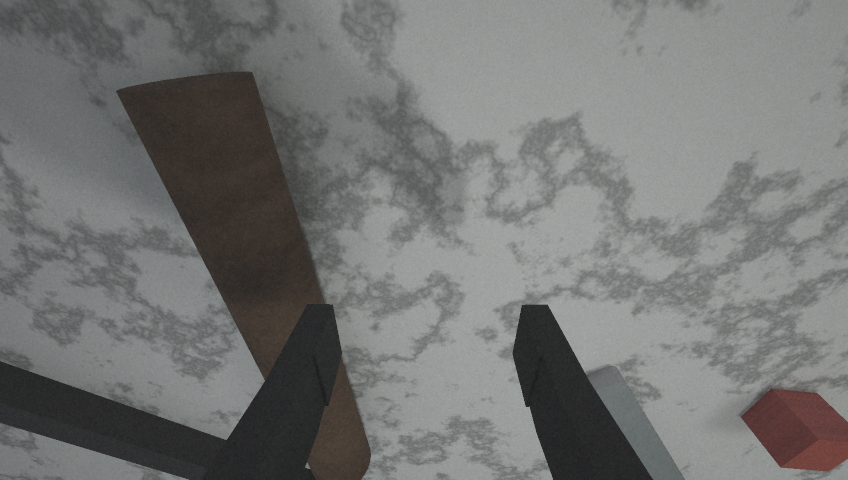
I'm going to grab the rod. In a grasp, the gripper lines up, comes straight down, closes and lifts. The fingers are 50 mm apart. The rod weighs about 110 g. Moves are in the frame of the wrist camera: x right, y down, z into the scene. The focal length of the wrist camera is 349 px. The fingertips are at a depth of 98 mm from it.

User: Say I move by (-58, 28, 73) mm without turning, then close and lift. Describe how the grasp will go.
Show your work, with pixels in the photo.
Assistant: Open fingertips: (256, 347) and (357, 348)
Their height above the table: 8 mm
Way in: clear.
The fingers overlap it by 26 mm from their tips.
Width at the pads: 34 mm
Once gripped, the pads press on it head-on.
Weight: about 110 g
Center of mass: (293, 338), 17 mm horizontally from the middle of where it's gripped
The pads can hold that.
Answer: It's held firmly, and lifts cleanly.

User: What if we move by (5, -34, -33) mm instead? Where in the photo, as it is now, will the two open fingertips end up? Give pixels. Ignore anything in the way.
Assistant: (321, 192) and (592, 192)

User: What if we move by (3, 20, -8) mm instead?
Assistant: (343, 416) and (537, 417)

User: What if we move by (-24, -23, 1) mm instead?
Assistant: (255, 246) and (431, 247)

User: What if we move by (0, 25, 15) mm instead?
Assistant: (349, 396) and (504, 396)

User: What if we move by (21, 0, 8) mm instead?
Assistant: (412, 322) and (577, 323)

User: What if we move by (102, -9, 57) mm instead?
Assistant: (599, 276) and (713, 276)
